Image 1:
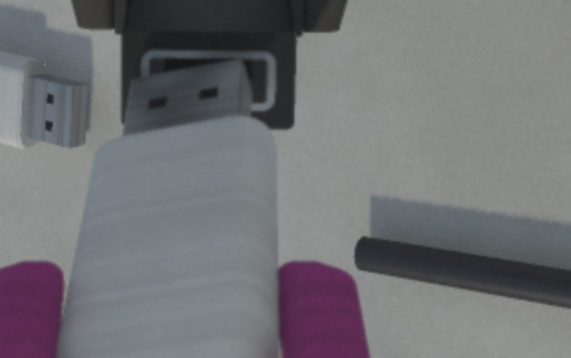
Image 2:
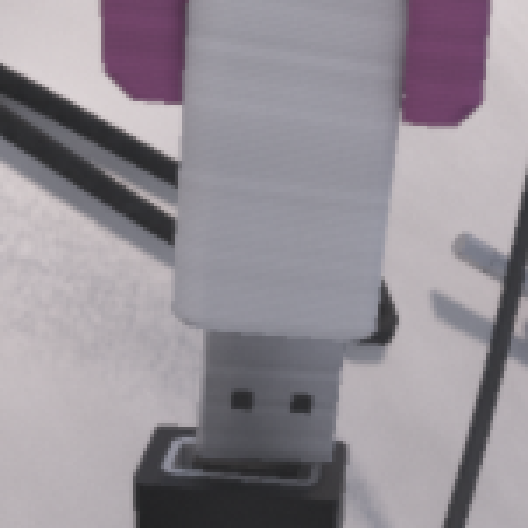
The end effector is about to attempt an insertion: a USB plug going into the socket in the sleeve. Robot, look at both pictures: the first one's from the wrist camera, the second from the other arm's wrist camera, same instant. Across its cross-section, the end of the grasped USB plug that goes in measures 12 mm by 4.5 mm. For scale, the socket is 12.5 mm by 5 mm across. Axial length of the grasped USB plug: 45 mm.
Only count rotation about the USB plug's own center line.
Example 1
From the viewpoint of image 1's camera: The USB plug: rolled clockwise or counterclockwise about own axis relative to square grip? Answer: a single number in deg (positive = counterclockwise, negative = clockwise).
15

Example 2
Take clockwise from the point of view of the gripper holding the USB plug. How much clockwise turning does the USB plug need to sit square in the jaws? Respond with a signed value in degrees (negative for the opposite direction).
15
